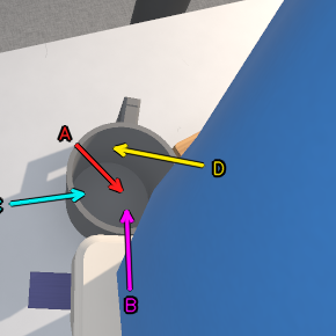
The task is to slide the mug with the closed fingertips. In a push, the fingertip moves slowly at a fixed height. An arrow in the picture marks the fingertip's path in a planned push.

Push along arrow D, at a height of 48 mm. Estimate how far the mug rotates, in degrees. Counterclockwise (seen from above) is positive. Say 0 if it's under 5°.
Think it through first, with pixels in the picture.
The push goes from (202, 165) to (115, 148).
In the picture, it goes mostly left.
The center of mass is at (115, 183). Projected to the push's height, it's at (118, 177).
The push's line passes above the center of mass.
Pushing left, above the center of mass, turns it counterclockwise.
Answer: 35
